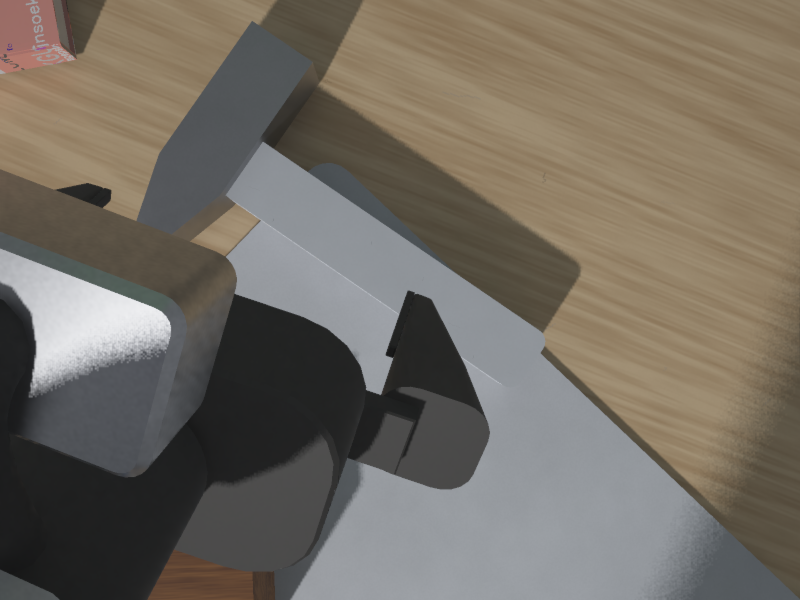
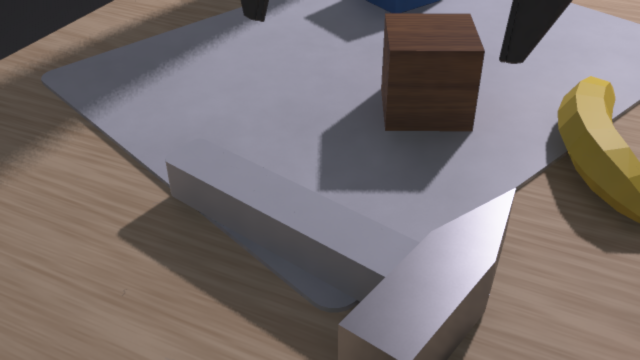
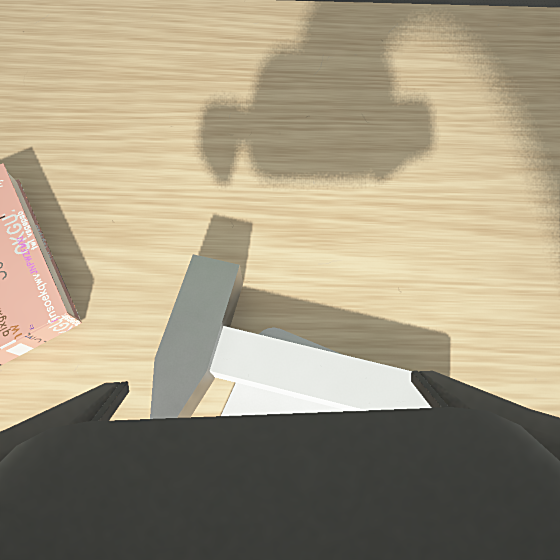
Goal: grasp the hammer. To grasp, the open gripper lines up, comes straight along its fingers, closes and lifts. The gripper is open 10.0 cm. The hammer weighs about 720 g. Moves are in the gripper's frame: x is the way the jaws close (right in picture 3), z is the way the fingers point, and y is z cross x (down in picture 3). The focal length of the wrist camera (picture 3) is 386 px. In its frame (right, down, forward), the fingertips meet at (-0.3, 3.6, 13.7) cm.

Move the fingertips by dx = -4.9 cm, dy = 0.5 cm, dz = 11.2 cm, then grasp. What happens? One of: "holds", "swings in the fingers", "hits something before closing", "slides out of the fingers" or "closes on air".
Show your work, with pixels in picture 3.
Open fingertips: (112, 310) and (270, 305)
Their height above the table: 1.2 cm
Way in: clear.
The fingers overlap it by 2.4 cm from their tips.
Width at the pads: 3.3 cm
Once gripped, the pads press on it about 10° from head-on.
Weight: about 720 g
Center of mass: (206, 341)
The pads can hold that.
Answer: holds

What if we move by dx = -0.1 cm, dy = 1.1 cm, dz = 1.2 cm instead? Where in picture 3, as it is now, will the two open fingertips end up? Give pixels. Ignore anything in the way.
(139, 397) and (395, 388)
